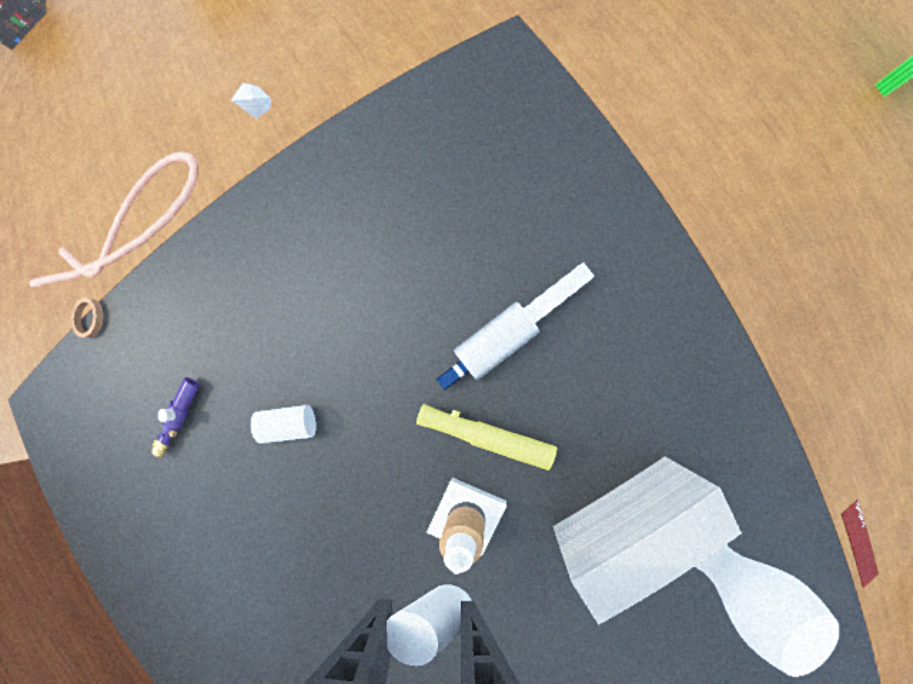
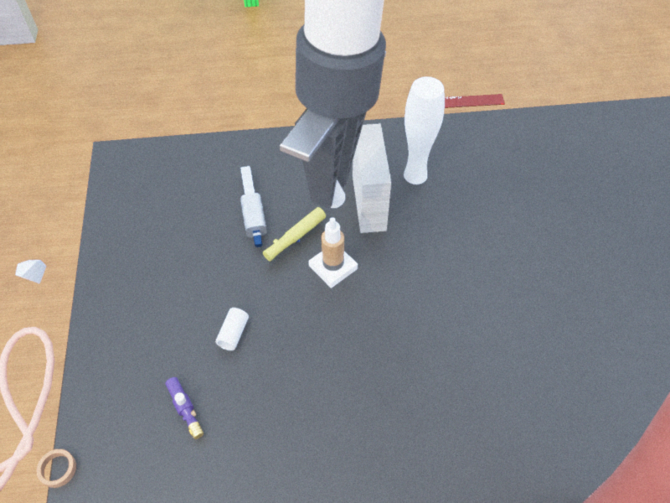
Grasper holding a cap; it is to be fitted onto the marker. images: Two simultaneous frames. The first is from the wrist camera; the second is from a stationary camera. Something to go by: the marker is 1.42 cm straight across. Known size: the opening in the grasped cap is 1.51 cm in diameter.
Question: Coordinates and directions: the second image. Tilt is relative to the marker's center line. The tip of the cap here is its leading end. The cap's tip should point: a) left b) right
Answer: a
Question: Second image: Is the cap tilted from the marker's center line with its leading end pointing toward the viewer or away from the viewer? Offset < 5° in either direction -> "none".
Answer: away
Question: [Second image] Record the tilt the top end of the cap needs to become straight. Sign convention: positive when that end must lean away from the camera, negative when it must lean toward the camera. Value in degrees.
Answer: 11°
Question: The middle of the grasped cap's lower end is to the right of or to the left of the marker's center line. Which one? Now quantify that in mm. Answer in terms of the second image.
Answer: 2.2 mm right
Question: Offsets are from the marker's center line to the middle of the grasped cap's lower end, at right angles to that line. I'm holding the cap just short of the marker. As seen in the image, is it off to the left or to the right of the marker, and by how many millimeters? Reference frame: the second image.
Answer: To the right, 2.2 mm
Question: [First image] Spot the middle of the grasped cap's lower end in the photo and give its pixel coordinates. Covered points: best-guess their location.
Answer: (450, 608)
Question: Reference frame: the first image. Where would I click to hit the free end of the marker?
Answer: (456, 569)
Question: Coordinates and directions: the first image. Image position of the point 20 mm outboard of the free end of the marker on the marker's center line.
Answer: (452, 589)
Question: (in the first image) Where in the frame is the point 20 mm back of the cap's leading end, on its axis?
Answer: (428, 625)
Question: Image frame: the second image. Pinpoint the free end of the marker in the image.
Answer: (332, 219)
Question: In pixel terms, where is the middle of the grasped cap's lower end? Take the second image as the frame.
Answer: (334, 198)
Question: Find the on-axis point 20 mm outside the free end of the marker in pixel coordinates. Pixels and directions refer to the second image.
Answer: (332, 205)
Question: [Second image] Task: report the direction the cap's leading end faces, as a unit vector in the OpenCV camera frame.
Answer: [0.26, 0.38, 0.89]
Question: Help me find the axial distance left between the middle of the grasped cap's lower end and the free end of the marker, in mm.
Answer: 31.7
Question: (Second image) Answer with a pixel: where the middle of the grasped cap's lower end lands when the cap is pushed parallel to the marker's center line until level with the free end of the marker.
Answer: (334, 220)
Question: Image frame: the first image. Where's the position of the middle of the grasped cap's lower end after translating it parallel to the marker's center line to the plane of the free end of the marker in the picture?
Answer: (457, 574)
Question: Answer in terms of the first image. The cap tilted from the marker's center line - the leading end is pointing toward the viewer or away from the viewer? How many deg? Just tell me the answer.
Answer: 6° away
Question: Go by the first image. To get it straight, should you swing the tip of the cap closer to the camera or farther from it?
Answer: closer
